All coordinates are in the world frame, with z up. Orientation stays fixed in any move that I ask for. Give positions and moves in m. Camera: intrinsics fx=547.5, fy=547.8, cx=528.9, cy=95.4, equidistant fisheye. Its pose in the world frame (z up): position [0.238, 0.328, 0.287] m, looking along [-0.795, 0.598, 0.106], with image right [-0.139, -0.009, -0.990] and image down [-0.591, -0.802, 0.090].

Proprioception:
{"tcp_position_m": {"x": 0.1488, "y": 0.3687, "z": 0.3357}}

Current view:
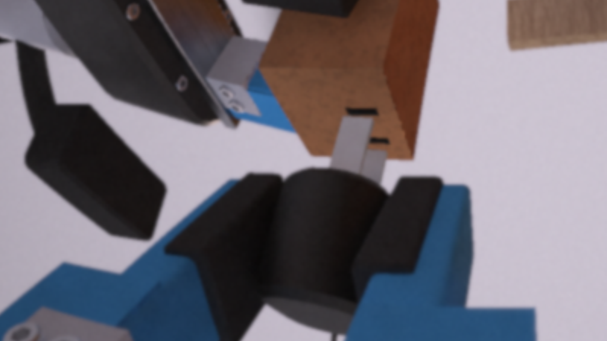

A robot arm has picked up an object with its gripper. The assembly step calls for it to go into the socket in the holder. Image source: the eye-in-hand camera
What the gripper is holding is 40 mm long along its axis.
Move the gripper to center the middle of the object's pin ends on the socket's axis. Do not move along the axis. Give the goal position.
{"x": 0.1357, "y": 0.3689, "z": 0.3428}
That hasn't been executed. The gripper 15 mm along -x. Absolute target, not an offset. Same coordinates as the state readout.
{"x": 0.1338, "y": 0.3687, "z": 0.3357}
